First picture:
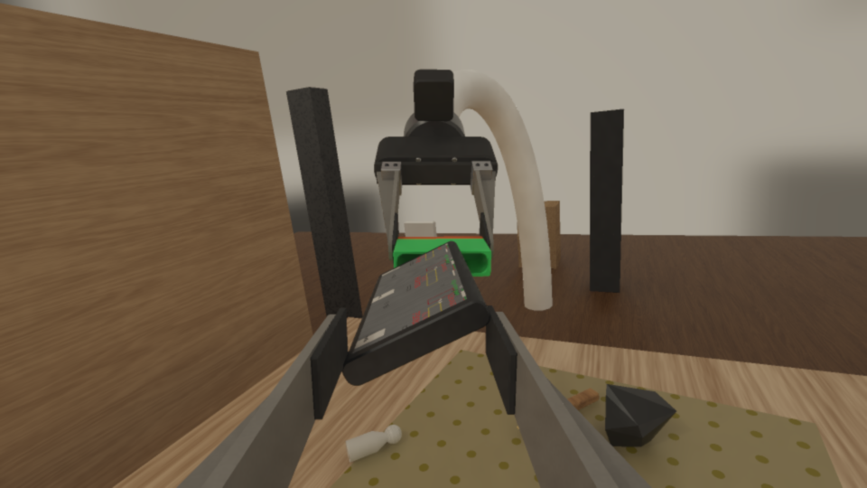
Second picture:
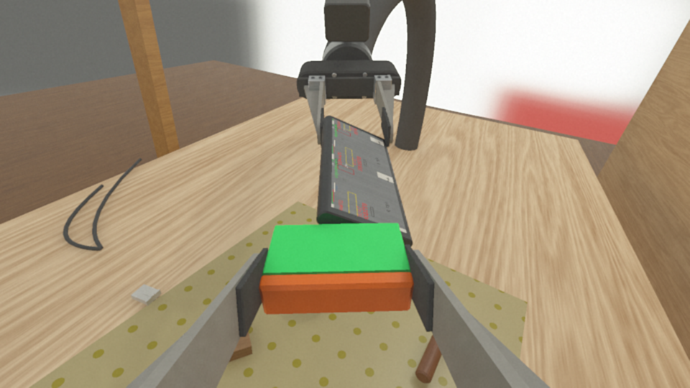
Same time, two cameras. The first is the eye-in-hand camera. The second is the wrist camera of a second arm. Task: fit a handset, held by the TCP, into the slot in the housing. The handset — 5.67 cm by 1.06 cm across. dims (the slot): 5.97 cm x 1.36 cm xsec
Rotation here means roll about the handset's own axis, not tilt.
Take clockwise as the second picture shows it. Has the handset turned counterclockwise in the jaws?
No
